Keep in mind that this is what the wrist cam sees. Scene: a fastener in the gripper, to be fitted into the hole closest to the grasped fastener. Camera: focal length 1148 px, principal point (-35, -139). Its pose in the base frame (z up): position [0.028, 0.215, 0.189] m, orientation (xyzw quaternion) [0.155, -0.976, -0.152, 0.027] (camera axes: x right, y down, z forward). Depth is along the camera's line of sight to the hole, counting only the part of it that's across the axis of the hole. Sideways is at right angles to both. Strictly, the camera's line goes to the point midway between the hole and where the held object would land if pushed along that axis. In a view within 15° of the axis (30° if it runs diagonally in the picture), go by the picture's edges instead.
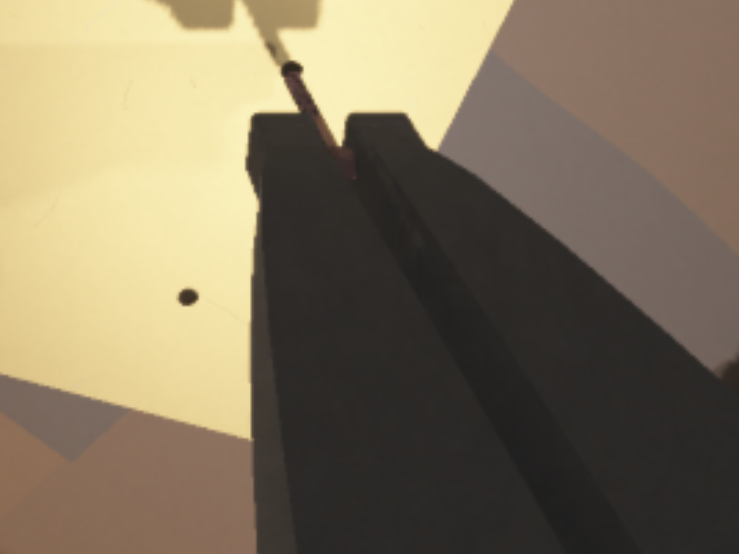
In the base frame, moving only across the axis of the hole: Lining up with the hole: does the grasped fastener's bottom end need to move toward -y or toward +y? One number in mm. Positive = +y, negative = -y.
0.0

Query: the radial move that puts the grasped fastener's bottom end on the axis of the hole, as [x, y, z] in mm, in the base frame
[-0.8, 0.0, 0.0]

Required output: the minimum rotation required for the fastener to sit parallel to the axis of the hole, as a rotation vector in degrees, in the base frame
[0, -1, 0]

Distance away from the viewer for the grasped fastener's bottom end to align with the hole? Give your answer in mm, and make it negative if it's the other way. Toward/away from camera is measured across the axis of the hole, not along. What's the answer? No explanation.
+0.6

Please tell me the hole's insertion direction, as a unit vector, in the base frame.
[0.00, 0.00, -1.00]

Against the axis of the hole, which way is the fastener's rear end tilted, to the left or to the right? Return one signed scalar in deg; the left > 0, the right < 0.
+1
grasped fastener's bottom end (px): (292, 79)
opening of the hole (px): (291, 70)
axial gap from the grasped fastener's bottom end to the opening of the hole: 3.3 mm
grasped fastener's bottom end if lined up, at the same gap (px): (297, 80)
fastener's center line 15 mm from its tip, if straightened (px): (320, 127)
